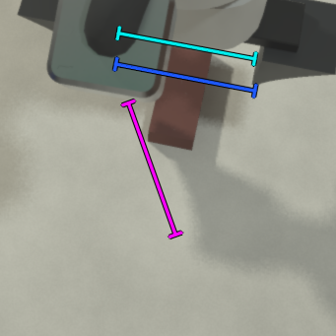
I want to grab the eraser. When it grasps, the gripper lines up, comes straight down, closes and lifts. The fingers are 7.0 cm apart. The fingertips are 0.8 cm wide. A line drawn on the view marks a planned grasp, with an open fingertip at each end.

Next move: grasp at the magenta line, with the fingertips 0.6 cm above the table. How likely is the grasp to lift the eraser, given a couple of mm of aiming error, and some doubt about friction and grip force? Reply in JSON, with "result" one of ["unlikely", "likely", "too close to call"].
{"result": "unlikely"}
